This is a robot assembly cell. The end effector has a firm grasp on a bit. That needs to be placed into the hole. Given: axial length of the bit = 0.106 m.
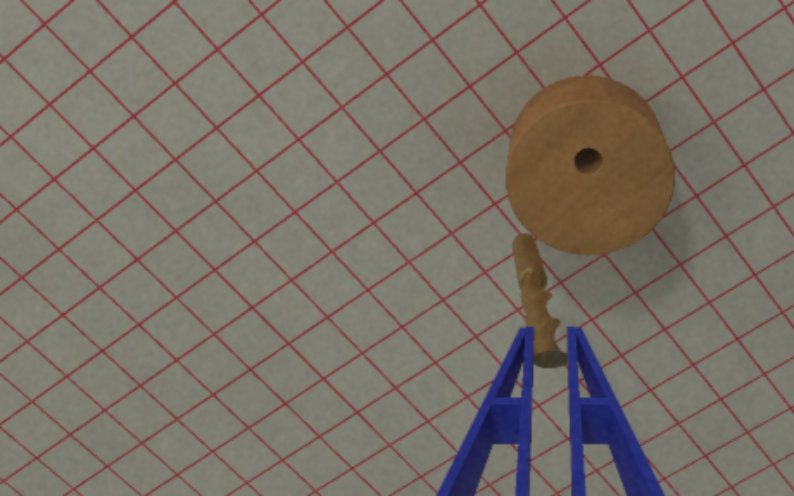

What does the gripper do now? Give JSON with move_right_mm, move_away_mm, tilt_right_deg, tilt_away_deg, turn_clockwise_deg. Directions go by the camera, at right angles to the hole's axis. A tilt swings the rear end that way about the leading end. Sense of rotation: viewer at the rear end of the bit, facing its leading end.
{"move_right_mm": 24.3, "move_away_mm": -29.4, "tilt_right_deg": -6, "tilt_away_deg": 16, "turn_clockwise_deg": 0}
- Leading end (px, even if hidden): (524, 244)
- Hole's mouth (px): (588, 161)
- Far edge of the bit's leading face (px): (524, 254)
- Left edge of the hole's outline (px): (574, 161)
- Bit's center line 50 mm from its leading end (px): (533, 284)
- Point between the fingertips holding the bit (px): (550, 337)
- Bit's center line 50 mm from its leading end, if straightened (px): (518, 328)
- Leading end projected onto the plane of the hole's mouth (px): (524, 233)
